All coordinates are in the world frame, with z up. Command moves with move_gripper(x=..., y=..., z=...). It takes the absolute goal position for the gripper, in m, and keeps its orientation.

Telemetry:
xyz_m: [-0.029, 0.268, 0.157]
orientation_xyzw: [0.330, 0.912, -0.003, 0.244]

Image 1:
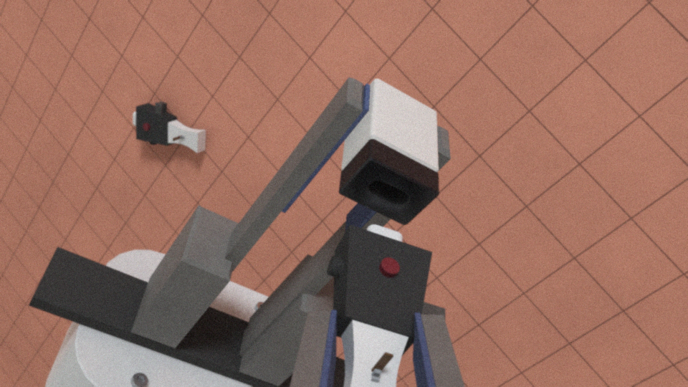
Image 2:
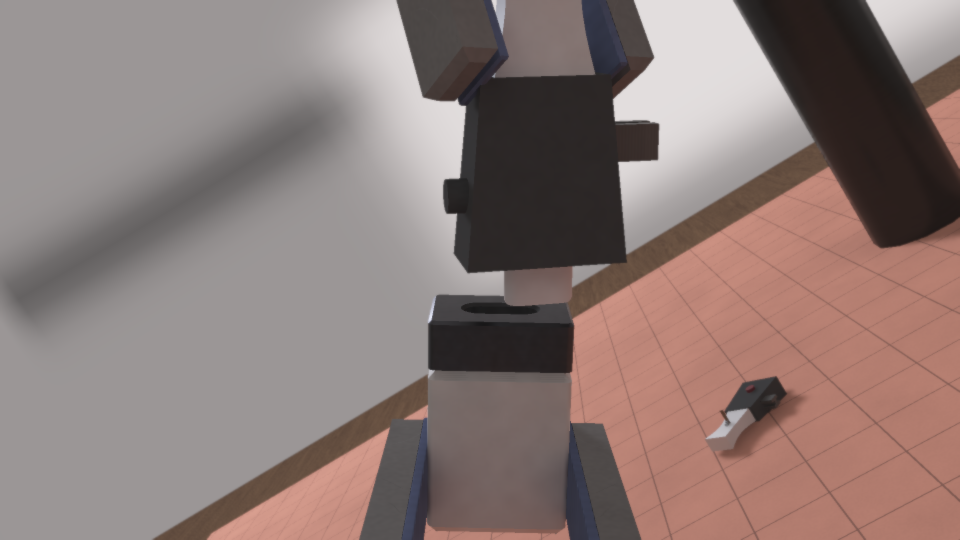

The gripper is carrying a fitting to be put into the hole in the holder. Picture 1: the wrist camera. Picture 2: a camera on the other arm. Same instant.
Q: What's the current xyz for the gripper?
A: [-0.029, 0.268, 0.157]
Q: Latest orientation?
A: [0.330, 0.912, -0.003, 0.244]
